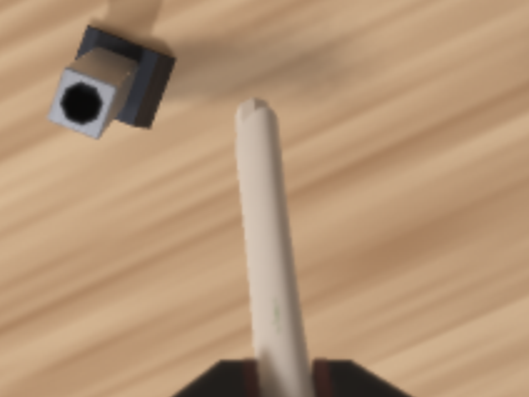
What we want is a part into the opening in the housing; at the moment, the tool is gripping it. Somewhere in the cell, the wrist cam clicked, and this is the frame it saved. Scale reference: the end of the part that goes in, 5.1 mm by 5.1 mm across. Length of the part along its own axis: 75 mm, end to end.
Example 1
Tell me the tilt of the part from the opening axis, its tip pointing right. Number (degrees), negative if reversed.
-3
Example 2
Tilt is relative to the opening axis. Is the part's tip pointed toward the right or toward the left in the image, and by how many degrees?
Toward the left, 3°
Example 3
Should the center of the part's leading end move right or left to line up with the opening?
left
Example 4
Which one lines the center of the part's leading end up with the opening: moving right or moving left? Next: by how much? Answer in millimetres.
left, 26 mm
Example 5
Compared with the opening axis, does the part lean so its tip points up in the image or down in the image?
up
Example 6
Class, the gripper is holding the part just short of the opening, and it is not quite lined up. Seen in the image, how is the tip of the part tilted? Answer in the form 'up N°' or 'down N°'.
up 20°
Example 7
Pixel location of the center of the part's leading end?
(254, 112)
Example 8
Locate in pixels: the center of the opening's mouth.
(81, 103)
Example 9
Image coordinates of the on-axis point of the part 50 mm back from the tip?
(276, 318)
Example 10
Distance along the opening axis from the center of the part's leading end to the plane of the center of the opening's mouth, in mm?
Hard to tell when looking along the axis: roughly 2 to 24 mm. A side view would help.
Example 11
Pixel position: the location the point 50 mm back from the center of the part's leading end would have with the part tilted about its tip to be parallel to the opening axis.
(259, 166)
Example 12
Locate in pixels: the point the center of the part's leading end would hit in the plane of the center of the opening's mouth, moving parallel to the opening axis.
(253, 99)
